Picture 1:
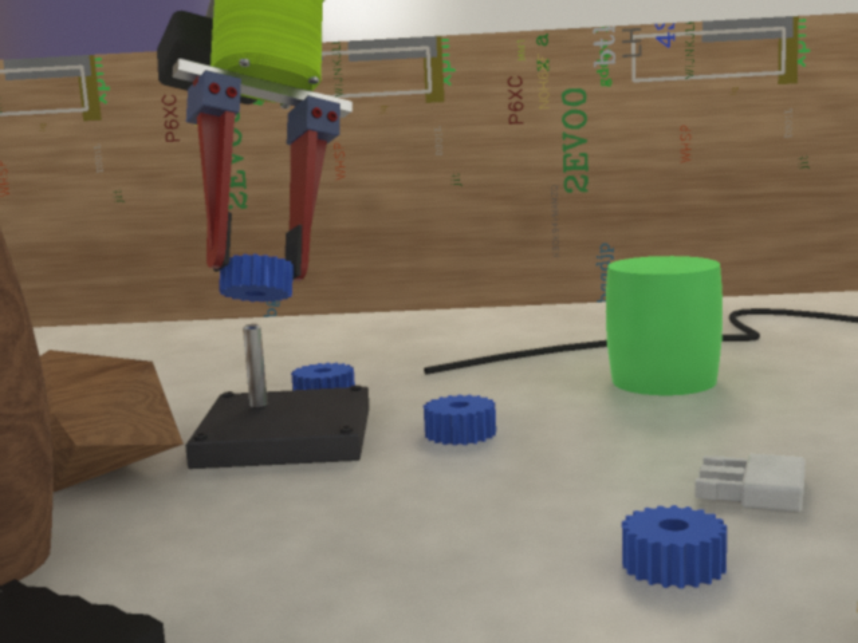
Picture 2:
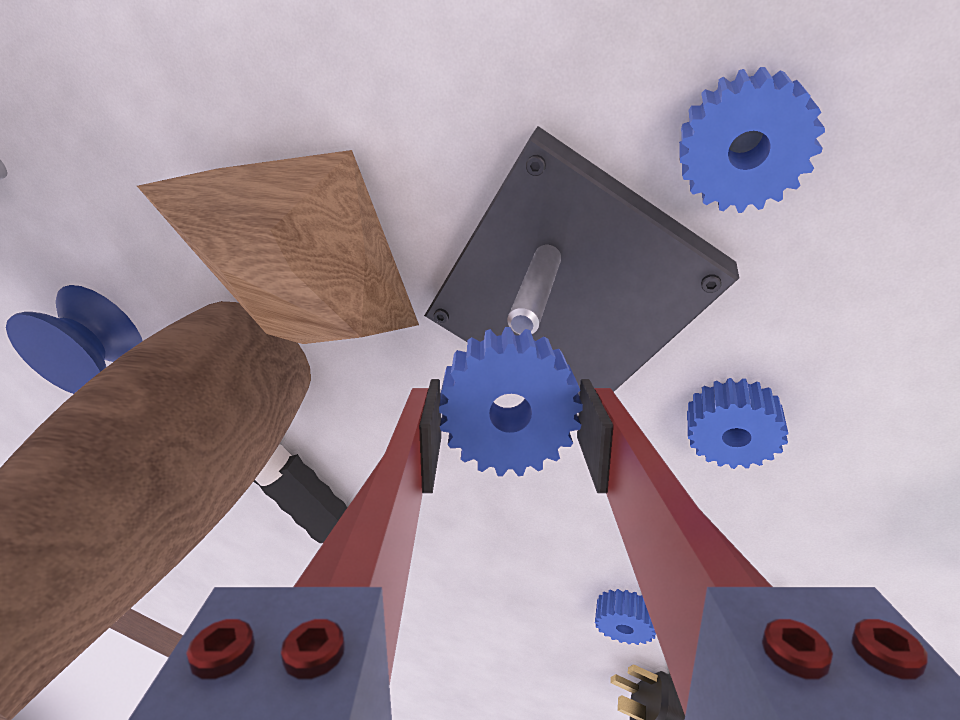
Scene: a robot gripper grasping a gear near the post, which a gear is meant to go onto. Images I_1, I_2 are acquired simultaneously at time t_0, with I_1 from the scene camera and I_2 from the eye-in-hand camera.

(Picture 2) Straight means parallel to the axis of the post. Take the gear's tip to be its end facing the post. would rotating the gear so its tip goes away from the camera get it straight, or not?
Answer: no
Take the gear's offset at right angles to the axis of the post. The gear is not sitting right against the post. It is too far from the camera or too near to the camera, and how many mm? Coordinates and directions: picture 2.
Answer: Too far from the camera, by 8.7 mm.
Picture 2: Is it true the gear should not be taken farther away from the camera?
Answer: Yes
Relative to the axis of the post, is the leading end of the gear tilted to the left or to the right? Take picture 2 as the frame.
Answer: Left
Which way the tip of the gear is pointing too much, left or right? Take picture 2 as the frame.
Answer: It points too much to the left.
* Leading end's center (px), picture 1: (255, 293)
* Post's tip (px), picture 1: (251, 325)
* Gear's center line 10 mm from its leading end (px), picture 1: (256, 272)
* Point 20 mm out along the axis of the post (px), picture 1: (247, 282)
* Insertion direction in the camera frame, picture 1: [0.05, 0.98, 0.21]
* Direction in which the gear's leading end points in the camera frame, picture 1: [-0.01, 0.98, -0.22]
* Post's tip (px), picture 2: (522, 324)
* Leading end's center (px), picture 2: (507, 390)
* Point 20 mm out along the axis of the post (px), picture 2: (504, 372)
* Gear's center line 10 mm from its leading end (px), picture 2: (509, 406)
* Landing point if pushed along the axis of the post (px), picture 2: (521, 351)
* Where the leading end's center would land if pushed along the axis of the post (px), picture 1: (258, 328)
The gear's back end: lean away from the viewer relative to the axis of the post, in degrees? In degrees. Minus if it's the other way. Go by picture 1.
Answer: 24
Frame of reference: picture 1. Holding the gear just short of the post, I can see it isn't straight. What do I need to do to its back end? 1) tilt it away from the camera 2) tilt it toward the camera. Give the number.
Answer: 2
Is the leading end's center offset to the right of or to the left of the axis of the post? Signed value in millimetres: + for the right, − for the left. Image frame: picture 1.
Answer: 3.1
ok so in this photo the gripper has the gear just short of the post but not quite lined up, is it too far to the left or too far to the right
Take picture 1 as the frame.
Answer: too far to the right
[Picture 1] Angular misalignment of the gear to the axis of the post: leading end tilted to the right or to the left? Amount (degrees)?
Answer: Left, 7 degrees
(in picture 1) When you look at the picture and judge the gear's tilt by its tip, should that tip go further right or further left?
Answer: The tip should go further right.
